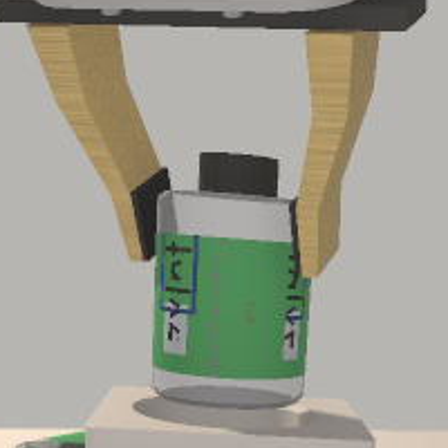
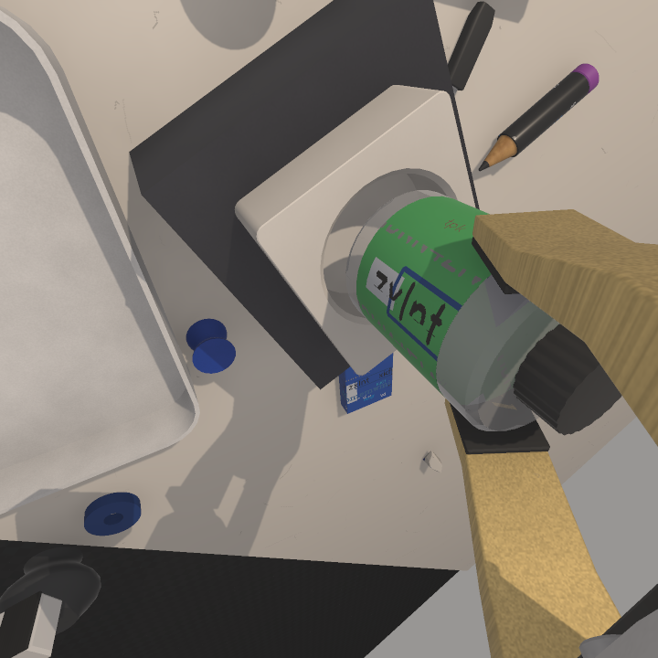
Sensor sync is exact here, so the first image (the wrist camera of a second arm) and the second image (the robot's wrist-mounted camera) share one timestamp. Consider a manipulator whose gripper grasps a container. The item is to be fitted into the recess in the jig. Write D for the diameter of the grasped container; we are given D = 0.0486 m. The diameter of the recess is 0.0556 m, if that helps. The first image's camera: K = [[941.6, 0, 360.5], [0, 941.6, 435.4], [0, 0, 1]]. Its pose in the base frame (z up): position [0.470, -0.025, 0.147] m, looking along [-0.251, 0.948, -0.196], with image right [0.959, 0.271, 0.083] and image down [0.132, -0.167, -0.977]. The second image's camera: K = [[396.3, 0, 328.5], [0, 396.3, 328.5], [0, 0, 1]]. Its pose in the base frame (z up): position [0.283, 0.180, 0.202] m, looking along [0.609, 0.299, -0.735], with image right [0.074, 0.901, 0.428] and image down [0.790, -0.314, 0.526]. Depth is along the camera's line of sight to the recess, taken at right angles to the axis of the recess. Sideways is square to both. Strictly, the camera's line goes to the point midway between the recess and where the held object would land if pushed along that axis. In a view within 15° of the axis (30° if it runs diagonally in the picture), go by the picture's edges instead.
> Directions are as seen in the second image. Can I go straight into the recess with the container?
Yes. It's lined up and straight, so push it straight in.
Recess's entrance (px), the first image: [226, 410]
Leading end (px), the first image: [228, 396]
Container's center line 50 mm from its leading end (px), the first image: [235, 238]
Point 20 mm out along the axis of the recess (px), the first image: [229, 348]
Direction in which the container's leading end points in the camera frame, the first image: [-0.08, 0.98, 0.19]
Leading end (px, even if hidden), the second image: [403, 258]
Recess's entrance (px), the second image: [395, 254]
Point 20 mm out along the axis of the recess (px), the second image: [428, 278]
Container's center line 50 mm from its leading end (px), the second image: [512, 333]
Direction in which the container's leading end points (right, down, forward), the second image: [-0.43, -0.52, 0.74]
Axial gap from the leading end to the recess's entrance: 4.3 mm
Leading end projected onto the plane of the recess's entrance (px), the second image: [397, 254]
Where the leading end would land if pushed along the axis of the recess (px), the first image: [227, 409]
